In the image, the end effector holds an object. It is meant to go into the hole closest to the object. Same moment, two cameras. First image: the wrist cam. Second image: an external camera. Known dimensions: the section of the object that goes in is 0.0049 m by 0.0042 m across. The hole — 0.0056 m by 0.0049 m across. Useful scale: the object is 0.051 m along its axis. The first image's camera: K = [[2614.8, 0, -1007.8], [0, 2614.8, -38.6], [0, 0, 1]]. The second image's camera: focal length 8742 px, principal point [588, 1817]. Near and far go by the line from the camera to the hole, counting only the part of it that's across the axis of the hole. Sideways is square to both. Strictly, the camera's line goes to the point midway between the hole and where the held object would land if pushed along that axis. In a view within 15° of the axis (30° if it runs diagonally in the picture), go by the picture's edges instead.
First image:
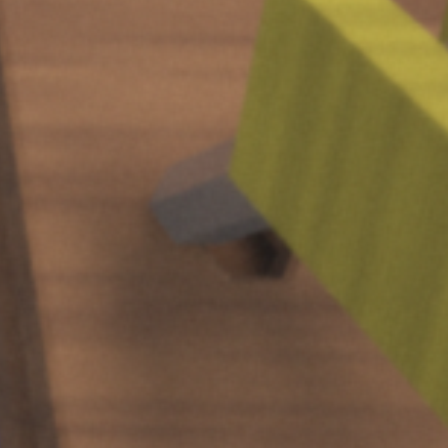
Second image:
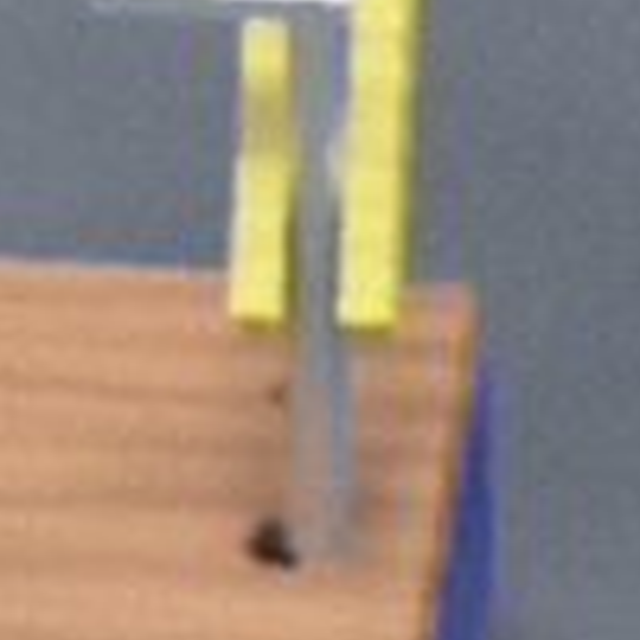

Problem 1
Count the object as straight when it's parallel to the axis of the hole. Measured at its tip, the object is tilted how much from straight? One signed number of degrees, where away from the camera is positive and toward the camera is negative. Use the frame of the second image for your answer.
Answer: -10°
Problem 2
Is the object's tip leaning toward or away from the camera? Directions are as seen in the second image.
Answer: It's leaning toward the camera.
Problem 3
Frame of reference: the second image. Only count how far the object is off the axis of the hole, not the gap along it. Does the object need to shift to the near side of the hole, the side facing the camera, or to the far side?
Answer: far
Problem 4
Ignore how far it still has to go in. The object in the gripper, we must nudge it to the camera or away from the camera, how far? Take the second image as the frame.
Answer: Away from the camera, 1.7 mm.
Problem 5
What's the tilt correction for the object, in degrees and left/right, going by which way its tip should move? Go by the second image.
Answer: 2° right
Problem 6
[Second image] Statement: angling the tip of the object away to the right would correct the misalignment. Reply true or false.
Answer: true
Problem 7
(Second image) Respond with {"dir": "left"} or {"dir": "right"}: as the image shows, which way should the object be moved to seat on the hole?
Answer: {"dir": "left"}
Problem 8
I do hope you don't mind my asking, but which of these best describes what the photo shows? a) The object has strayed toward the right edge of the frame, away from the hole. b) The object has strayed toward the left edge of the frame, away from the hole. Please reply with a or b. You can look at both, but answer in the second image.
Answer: a
